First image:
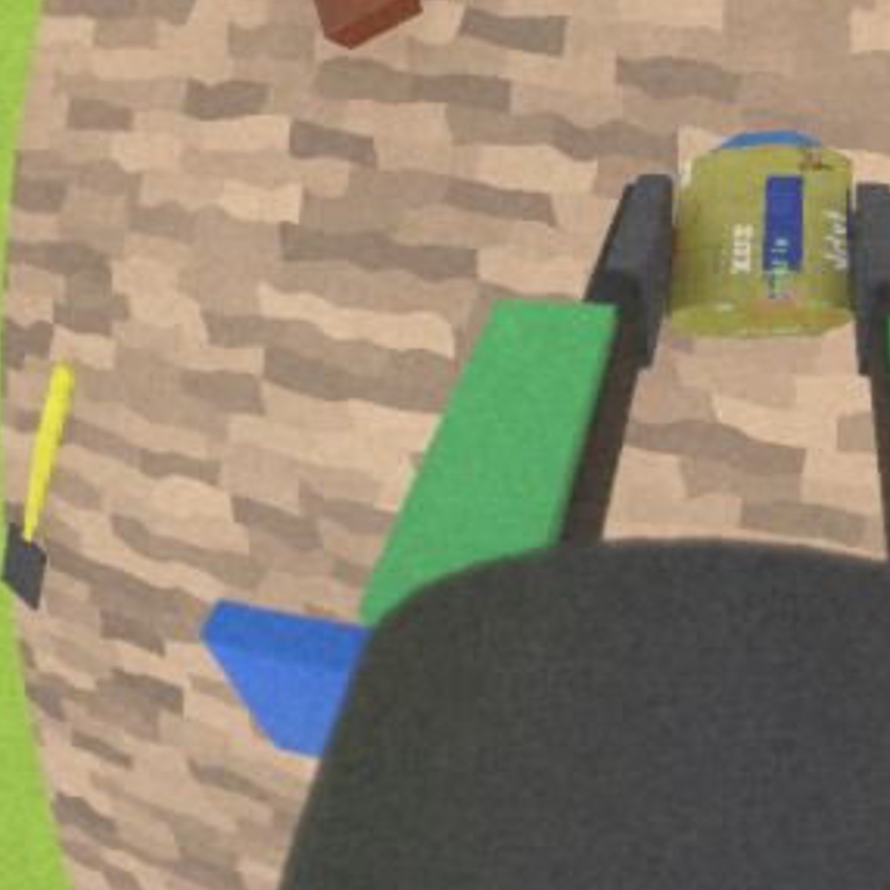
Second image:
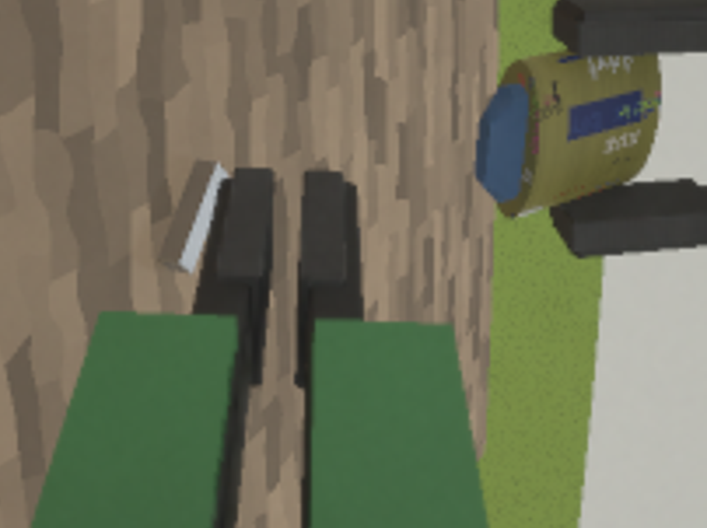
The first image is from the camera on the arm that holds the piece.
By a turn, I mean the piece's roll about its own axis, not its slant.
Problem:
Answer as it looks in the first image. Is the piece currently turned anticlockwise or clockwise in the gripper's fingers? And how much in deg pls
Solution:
9° anticlockwise
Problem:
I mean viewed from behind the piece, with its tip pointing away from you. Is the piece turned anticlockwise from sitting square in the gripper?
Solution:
Yes
